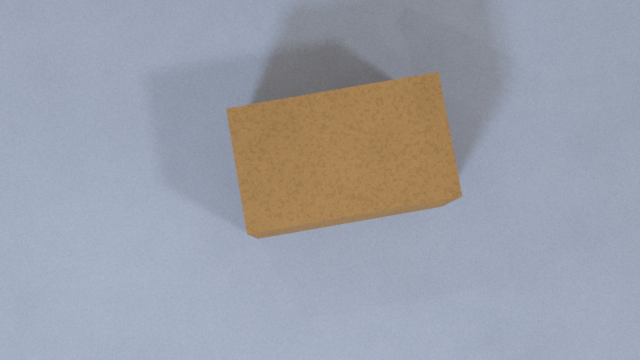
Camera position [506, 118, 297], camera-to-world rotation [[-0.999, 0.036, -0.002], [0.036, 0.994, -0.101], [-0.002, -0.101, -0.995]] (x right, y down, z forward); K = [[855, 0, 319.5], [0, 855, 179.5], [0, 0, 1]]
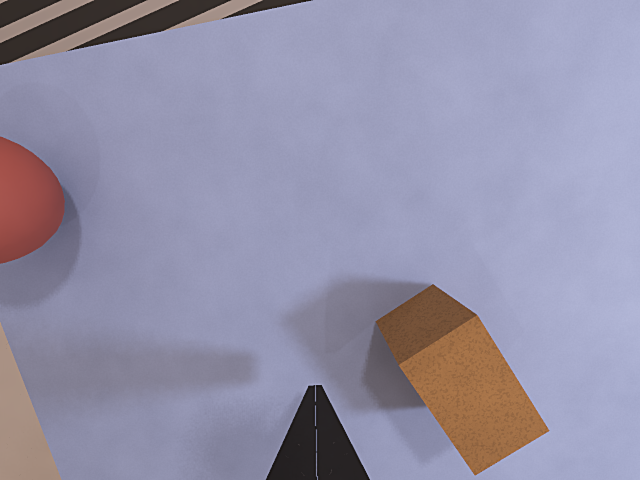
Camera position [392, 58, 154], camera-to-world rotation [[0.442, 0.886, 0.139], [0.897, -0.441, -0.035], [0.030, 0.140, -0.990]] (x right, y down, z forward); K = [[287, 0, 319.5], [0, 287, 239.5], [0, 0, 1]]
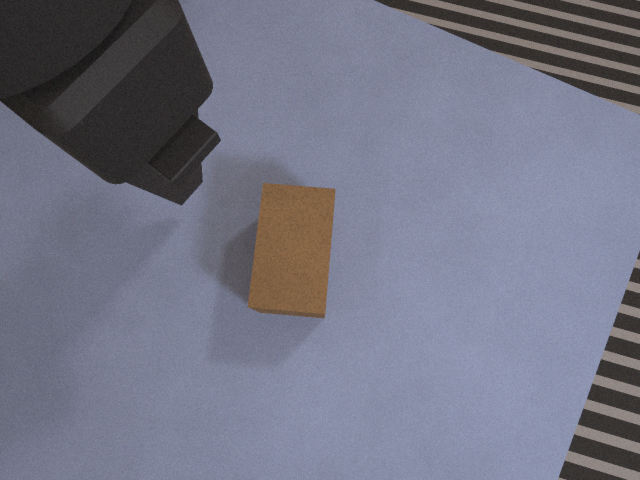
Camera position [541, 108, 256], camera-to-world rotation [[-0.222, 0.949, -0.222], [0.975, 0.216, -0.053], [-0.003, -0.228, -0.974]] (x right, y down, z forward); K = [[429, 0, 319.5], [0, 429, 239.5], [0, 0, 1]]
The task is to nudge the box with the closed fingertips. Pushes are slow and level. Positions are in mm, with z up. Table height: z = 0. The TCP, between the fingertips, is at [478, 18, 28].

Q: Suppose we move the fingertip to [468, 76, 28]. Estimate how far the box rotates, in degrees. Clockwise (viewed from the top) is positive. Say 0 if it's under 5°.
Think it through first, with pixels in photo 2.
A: The push goes from [315, 400] to [418, 329].
In photo 2, it goes mostly right.
The center of mass is at [451, 369]. Projected to the push's height, it's at [457, 376].
The push's line passes above the center of mass.
Pushing right, above the center of mass, turns it clockwise.
Answer: 26
